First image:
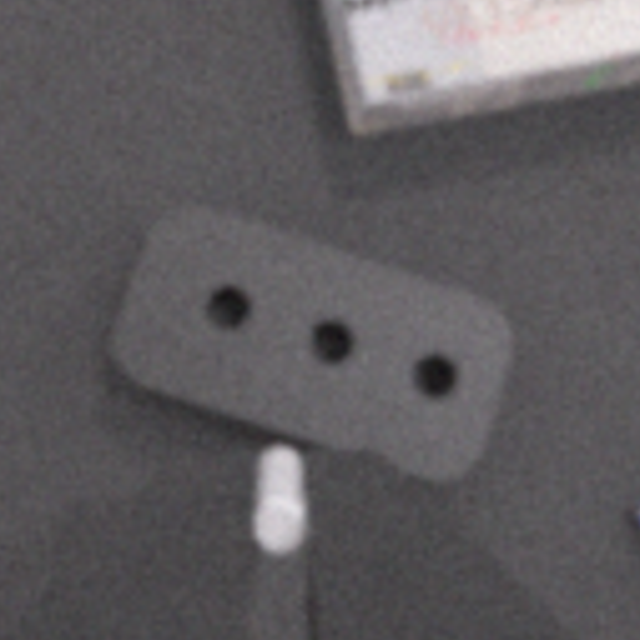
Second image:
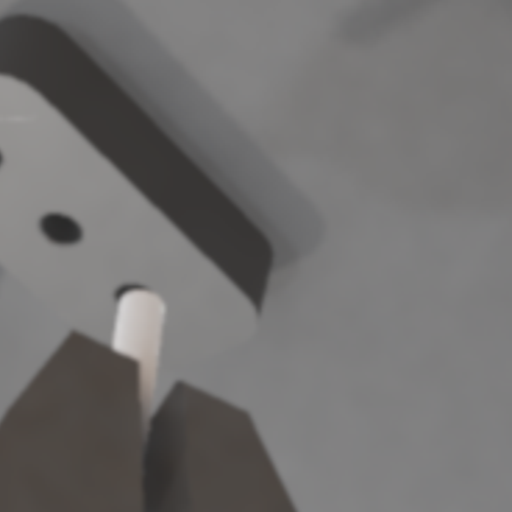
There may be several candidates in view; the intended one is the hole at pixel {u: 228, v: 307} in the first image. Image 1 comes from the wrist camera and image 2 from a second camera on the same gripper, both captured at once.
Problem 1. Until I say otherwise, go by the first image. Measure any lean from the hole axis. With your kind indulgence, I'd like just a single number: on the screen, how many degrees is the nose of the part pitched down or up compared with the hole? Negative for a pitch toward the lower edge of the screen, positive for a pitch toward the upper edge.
+10°

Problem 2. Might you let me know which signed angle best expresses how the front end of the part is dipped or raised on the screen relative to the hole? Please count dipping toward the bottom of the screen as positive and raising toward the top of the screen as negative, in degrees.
-10°

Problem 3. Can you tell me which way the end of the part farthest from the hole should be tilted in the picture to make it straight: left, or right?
Right

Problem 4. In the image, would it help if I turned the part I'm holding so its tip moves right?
No

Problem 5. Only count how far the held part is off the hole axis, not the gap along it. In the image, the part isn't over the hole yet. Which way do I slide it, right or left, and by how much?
Left, 5.0 mm

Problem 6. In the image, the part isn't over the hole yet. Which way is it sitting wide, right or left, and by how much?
Right, 5.0 mm

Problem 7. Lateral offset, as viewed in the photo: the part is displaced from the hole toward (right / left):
Right

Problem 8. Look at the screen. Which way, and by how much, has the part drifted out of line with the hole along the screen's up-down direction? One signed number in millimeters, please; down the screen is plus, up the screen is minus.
+20.0 mm
